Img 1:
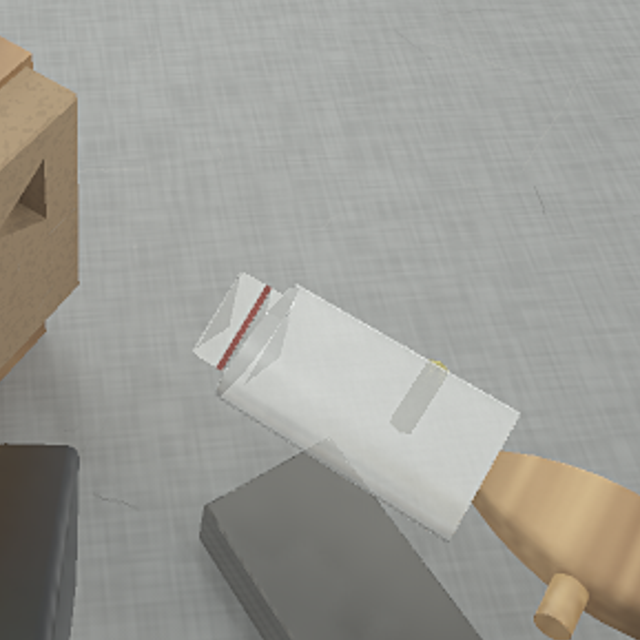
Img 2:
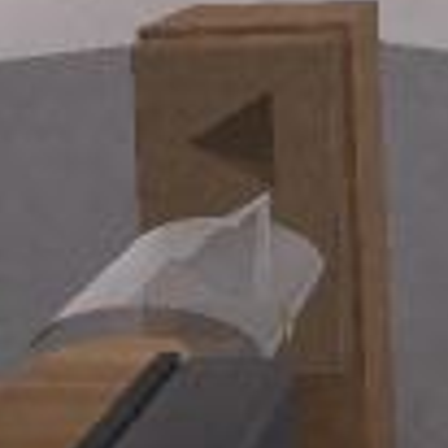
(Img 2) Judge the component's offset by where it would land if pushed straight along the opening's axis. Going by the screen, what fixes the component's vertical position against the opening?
Bring it higher
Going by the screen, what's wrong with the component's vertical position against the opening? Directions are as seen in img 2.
It's low
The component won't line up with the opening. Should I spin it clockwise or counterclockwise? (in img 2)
Spin it 3.5° counterclockwise.
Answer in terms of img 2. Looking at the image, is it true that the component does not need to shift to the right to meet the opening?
Yes
